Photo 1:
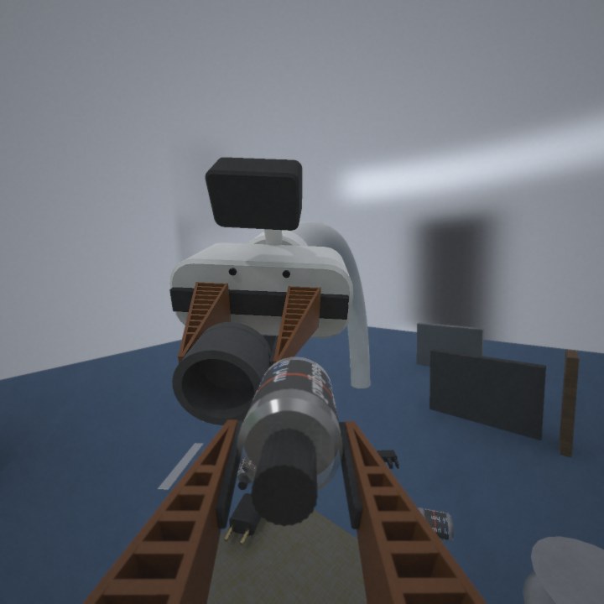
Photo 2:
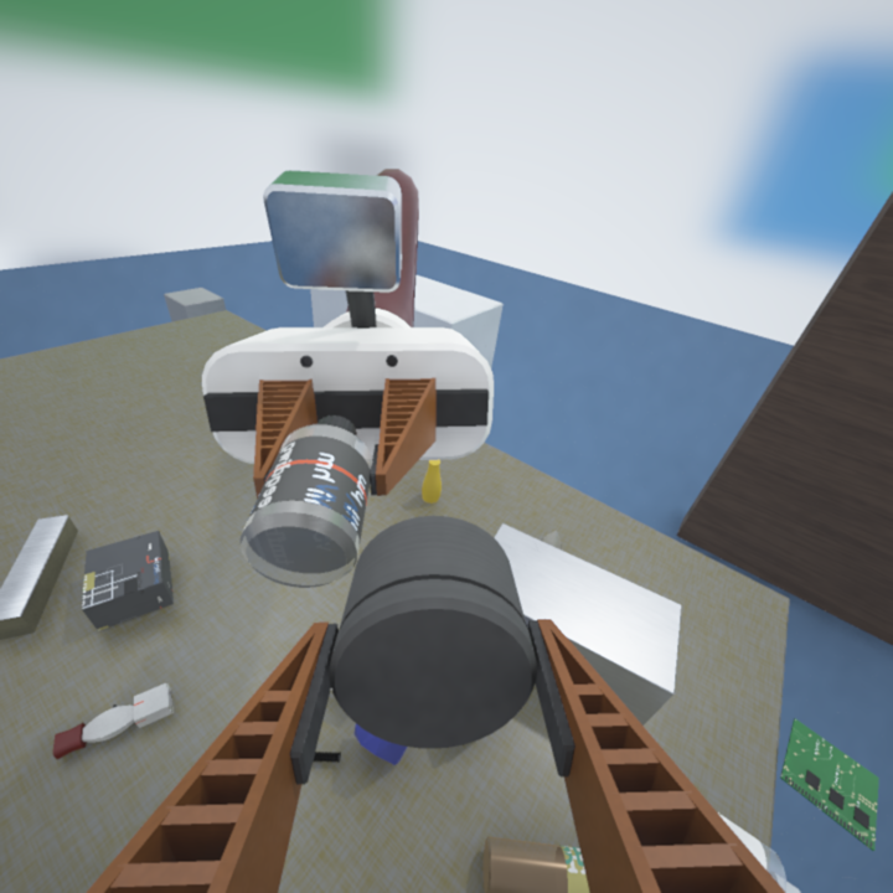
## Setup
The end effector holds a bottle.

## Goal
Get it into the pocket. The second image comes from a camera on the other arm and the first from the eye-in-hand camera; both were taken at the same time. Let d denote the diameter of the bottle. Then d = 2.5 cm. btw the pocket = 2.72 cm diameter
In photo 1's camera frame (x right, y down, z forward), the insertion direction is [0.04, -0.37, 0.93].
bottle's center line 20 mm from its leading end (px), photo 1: [292, 419]
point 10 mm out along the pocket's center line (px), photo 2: [433, 555]
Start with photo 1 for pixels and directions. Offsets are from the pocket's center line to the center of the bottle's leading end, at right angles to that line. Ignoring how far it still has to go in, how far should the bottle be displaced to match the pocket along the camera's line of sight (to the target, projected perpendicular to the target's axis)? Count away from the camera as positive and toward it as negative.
+12.1 mm
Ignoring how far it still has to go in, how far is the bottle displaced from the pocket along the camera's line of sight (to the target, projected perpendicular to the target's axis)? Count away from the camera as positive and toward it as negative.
-12.1 mm
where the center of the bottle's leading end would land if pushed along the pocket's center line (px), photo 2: [293, 568]
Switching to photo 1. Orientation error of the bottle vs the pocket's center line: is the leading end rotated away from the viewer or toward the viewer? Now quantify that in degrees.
away, 15°
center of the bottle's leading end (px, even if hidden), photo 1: [296, 389]
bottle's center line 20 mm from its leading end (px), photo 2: [317, 494]
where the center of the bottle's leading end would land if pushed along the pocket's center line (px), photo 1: [296, 384]
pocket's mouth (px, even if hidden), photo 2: [433, 583]
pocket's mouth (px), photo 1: [217, 390]
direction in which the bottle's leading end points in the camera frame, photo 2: [0.03, 0.61, -0.79]
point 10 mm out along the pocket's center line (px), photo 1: [208, 409]
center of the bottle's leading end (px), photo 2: [297, 559]
